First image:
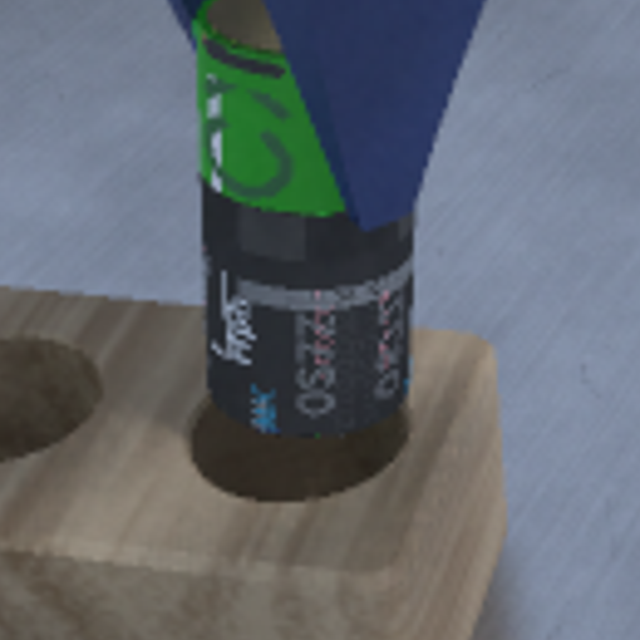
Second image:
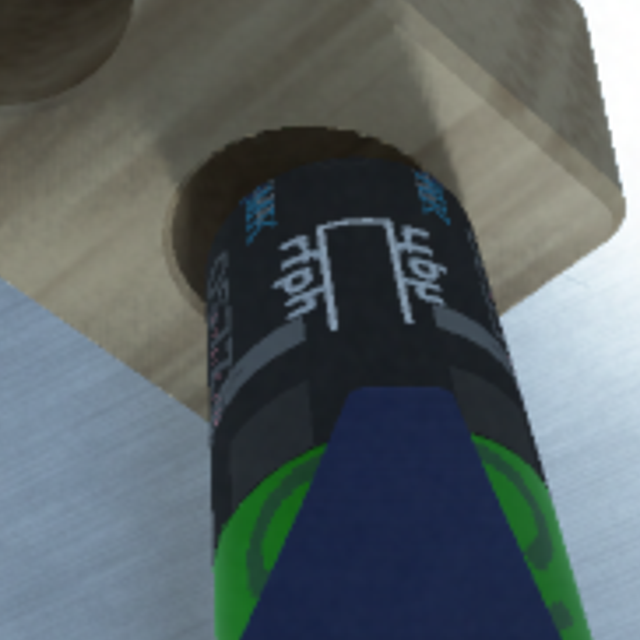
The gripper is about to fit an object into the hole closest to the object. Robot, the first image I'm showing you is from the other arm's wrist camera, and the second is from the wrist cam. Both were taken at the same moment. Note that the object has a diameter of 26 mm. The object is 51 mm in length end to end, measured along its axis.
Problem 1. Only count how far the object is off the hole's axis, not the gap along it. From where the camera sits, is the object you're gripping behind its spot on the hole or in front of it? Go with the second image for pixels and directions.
In front
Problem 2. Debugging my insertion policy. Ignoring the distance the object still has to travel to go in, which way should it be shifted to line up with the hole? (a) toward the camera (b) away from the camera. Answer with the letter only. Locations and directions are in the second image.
b
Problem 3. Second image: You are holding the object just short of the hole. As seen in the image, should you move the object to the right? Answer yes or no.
No
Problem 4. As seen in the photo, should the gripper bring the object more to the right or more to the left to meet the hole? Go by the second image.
It should bring it more to the left.
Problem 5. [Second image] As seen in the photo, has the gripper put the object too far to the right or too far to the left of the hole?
It has put it too far to the right.
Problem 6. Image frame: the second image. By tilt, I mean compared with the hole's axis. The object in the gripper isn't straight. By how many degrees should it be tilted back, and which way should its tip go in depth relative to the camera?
3°, tip toward the camera
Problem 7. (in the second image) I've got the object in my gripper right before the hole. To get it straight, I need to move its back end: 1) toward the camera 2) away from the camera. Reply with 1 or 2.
2
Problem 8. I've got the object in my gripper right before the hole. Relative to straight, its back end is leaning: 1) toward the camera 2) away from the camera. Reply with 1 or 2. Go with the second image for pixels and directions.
1
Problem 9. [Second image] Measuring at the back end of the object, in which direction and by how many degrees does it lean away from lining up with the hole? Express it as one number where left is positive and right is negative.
-8°
